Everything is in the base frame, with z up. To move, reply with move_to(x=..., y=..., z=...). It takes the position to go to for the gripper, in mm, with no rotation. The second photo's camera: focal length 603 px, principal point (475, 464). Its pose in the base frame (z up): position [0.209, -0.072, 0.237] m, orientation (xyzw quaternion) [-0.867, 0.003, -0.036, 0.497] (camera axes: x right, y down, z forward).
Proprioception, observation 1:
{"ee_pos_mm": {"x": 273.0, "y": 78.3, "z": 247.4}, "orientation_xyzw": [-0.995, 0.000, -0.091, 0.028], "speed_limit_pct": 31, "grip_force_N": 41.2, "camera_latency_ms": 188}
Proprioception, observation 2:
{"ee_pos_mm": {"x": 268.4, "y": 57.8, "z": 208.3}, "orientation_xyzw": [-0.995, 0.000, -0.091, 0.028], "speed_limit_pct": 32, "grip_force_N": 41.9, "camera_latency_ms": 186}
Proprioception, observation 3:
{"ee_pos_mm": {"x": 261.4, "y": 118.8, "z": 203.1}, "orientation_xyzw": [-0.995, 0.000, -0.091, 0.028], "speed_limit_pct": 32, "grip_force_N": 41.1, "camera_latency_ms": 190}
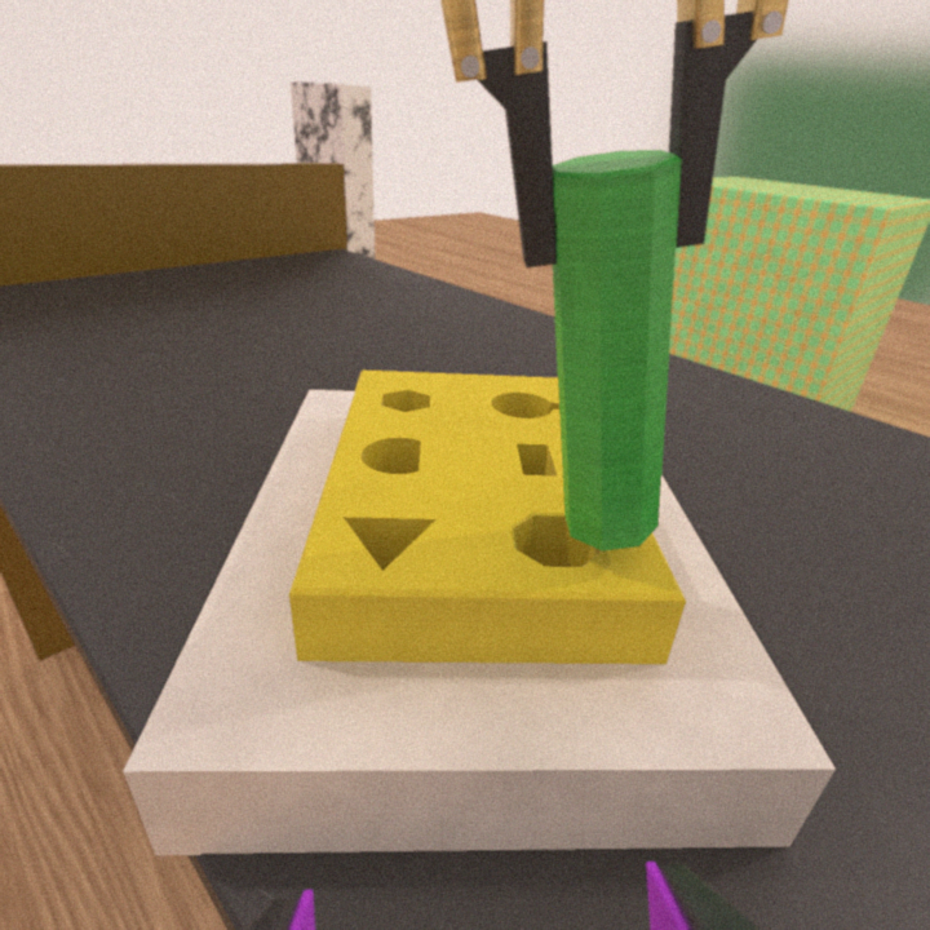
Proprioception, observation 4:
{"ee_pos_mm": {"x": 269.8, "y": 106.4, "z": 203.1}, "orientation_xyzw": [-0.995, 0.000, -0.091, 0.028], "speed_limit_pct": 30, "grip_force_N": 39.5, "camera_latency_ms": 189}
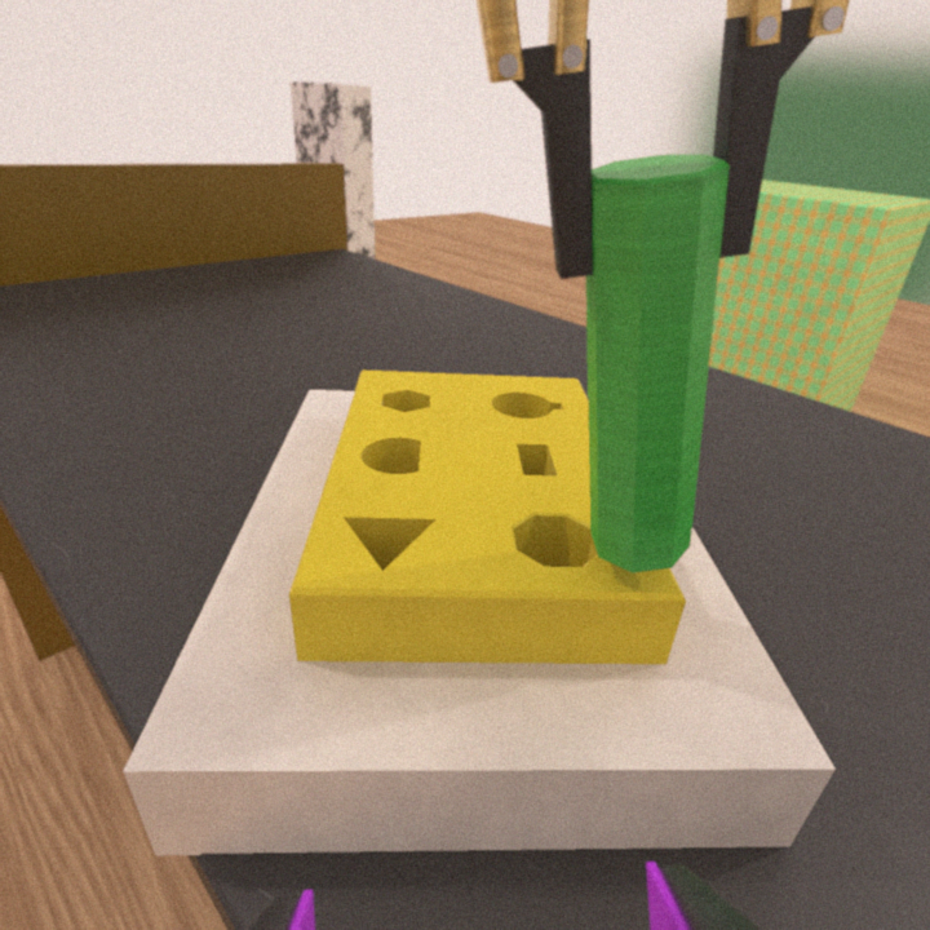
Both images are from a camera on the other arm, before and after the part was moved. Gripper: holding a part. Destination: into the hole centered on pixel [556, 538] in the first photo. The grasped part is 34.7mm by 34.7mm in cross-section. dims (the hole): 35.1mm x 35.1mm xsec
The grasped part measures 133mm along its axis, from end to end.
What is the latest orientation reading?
[-0.995, 0.000, -0.091, 0.028]

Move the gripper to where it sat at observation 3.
move_to(x=261.4, y=118.8, z=203.1)
